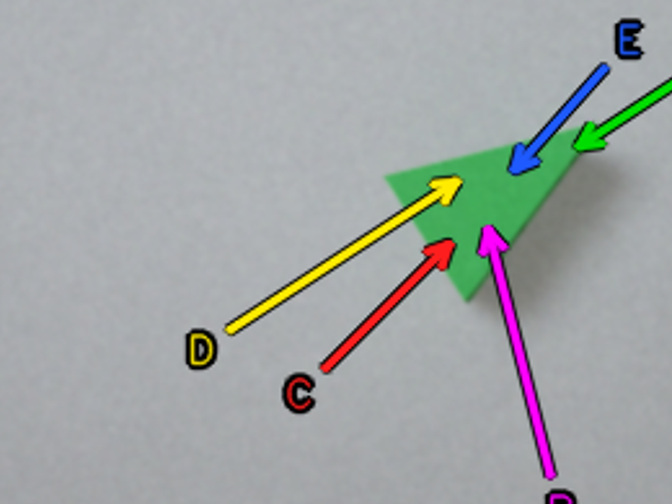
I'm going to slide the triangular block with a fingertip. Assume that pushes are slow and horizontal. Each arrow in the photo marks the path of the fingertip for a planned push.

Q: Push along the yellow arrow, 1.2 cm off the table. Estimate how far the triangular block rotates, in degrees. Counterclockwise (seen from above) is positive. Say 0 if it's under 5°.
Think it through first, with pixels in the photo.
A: The push goes from (229, 330) to (456, 181).
In the photo, it goes mostly right.
The center of mass is at (483, 207).
The push's line passes above the center of mass.
Pushing right, above the center of mass, turns it clockwise.
Answer: -36
